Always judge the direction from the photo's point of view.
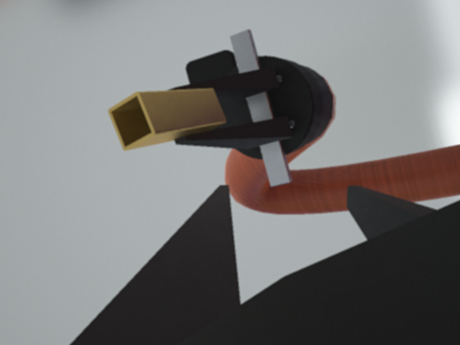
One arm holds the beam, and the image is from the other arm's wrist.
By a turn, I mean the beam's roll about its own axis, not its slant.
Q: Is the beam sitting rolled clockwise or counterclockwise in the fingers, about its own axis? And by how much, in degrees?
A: Counterclockwise, 8.0°
